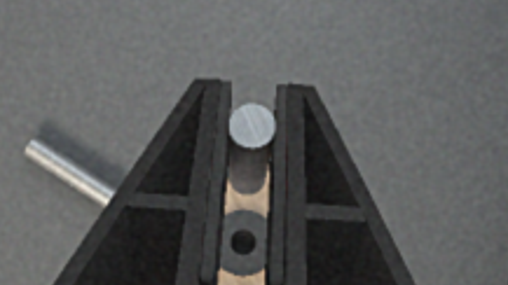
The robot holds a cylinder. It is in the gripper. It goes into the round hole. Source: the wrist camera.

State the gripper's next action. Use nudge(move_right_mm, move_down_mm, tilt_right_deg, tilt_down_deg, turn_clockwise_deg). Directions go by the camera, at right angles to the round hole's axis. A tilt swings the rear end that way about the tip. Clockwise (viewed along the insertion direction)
nudge(-0.1, 0.1, 0, 0, 0)

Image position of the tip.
(247, 177)

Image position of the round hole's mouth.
(243, 242)

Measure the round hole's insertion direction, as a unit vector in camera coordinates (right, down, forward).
[0.01, 0.23, 0.97]

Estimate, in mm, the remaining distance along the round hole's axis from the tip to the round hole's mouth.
Unclear when looking along the axis: about 54 to 75 mm. A look from the side would settle it.

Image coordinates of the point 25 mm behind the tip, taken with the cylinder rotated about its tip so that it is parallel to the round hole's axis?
(250, 135)

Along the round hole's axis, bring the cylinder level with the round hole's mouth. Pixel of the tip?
(243, 242)

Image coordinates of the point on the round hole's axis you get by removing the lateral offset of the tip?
(247, 178)
